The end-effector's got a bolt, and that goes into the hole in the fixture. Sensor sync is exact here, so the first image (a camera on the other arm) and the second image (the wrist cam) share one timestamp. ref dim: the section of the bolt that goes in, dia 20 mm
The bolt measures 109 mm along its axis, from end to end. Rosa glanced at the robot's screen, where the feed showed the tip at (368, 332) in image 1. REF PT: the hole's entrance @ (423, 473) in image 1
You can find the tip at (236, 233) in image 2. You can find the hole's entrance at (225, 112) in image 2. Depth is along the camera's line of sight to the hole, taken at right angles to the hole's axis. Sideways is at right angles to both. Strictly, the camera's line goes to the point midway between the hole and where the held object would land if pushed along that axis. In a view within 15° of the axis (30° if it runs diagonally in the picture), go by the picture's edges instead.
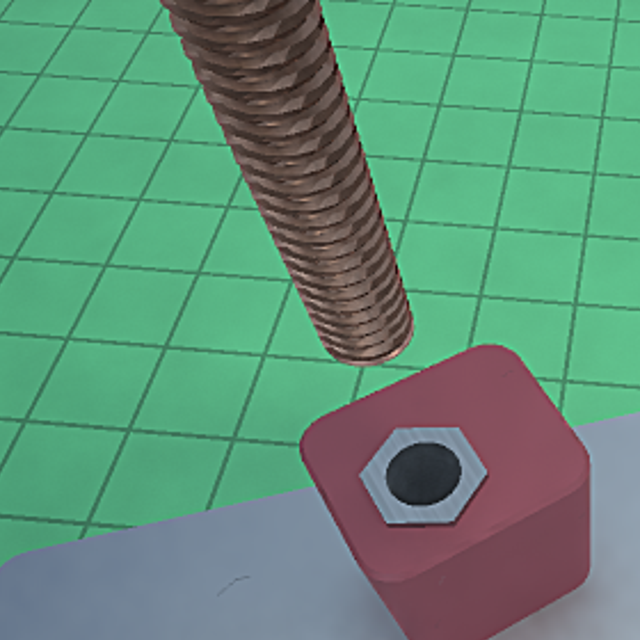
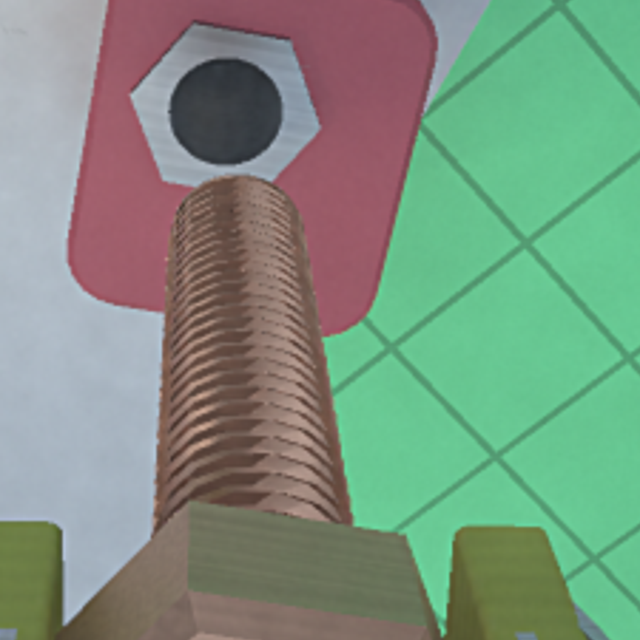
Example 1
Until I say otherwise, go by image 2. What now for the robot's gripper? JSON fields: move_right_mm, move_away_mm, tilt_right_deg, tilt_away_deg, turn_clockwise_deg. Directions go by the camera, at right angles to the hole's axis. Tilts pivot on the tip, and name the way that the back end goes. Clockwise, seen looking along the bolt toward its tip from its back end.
{"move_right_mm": -0.3, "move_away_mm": 0.0, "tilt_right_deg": 0, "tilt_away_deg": 0, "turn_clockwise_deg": 0}

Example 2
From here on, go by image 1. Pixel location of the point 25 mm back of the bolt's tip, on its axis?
(332, 236)

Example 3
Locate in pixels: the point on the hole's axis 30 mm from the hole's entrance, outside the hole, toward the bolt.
(398, 408)

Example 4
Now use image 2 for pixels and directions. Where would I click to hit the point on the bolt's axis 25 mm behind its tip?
(240, 308)

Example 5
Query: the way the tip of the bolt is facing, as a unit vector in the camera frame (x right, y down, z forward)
[-0.01, -0.34, 0.94]

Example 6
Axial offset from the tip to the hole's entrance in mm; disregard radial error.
56.4 mm

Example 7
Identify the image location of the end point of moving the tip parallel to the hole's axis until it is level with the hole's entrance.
(227, 112)

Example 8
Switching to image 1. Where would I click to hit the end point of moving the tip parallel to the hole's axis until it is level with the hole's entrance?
(422, 472)

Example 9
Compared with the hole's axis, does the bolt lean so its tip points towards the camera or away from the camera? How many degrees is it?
0°
